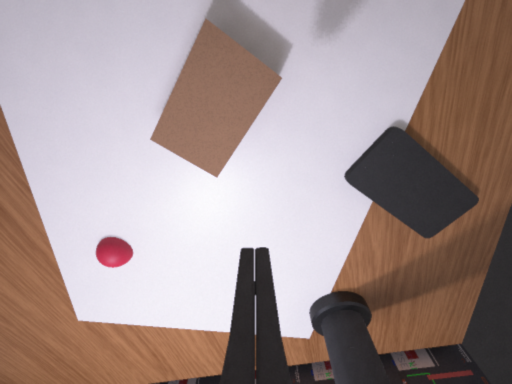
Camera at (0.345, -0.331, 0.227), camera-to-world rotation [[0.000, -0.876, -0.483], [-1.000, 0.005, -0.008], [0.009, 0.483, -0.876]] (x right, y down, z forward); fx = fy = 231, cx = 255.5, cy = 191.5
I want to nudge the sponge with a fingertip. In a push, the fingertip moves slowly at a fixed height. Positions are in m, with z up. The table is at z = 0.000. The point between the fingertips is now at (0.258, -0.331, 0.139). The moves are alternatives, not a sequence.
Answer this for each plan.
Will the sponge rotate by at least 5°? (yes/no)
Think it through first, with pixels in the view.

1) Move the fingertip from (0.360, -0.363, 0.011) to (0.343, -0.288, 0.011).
Center of mass: (214, 107)
Path: (293, 43) to (200, 67)
Looking along the push, its line passes 0.032 m right of the center of mass.
Pushing on the right turns it counterclockwise.
Answer: yes

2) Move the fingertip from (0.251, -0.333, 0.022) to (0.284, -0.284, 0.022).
Center of mass: (214, 107)
Path: (256, 174) to (202, 142)
Looking along the push, its line passes 0.030 m left of the center of mass.
Pushing on the left turns it clockwise.
Answer: yes

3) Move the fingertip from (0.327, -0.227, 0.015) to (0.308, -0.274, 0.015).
Center of mass: (214, 107)
Path: (129, 89) to (188, 112)
Looking along the push, its line passes 0.012 m right of the center of mass.
Pushing on the right turns it counterclockwise.
Answer: yes
